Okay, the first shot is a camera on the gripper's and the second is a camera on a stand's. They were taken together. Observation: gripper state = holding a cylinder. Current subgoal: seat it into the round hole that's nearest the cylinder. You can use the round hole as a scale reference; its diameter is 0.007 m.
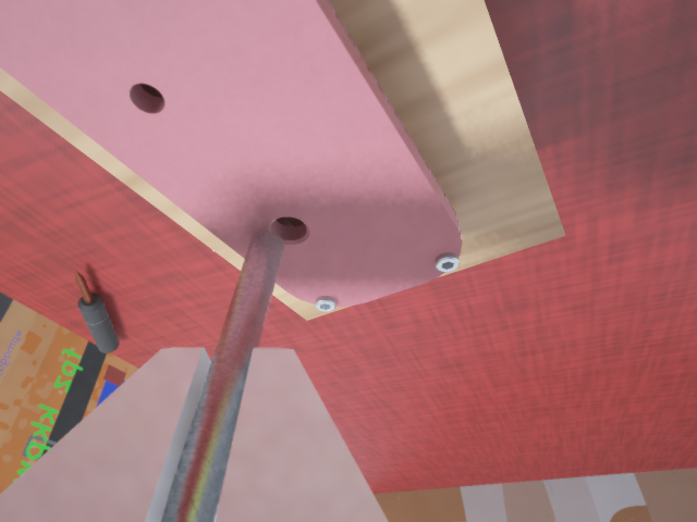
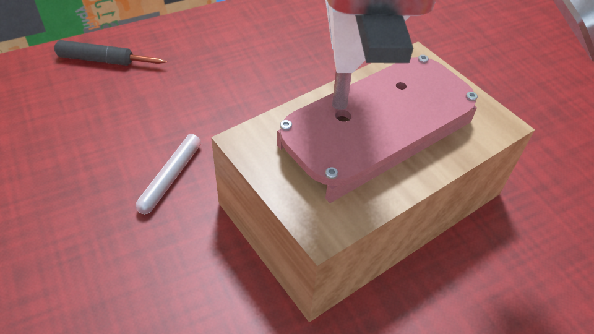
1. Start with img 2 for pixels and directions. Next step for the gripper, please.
Swing the cylinder's back end 6 degrees closer to the camera, pivoting on its tip. Move the cylinder 2.2 mm right and 3.7 mm closer to the camera. Then guide it straight in.
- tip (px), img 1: (268, 242)
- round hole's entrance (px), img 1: (288, 231)
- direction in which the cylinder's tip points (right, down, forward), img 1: [0.10, -0.78, 0.62]
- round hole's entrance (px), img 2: (343, 114)
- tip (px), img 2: (339, 105)
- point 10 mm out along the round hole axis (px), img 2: (346, 97)
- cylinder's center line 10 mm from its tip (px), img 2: (342, 86)
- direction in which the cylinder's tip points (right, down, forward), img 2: [-0.04, 0.71, 0.70]
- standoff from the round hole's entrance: 1.8 mm
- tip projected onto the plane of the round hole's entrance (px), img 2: (339, 108)
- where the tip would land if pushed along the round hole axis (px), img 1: (269, 235)
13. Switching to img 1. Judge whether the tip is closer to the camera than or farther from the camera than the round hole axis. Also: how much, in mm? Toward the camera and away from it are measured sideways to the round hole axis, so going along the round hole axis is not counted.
2.2 mm farther
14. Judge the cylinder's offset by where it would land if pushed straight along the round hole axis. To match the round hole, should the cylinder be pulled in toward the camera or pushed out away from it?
Pulled in
